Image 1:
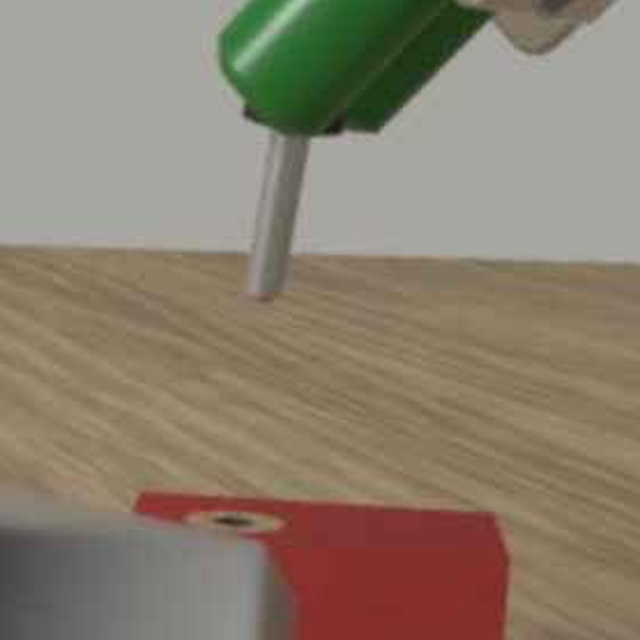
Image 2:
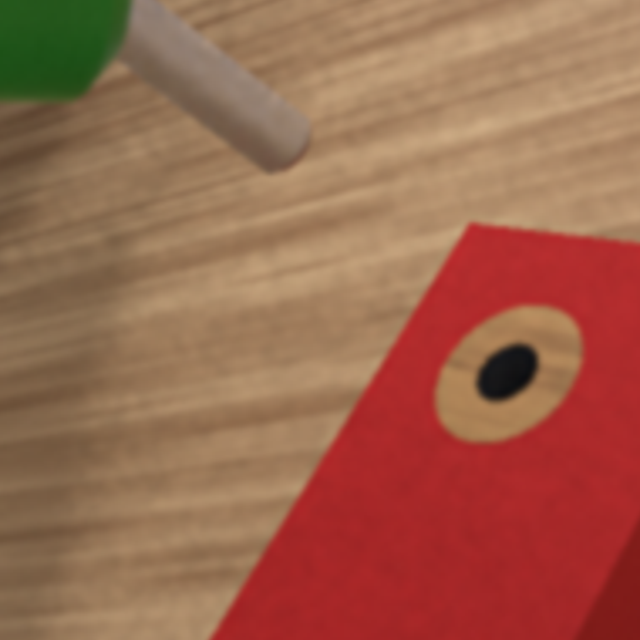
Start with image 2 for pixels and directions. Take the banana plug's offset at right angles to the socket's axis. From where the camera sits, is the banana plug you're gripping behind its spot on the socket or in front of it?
In front
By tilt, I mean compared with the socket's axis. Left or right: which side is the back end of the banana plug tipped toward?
Left
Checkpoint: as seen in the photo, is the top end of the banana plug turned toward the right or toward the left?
left
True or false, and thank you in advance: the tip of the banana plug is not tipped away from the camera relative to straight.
True
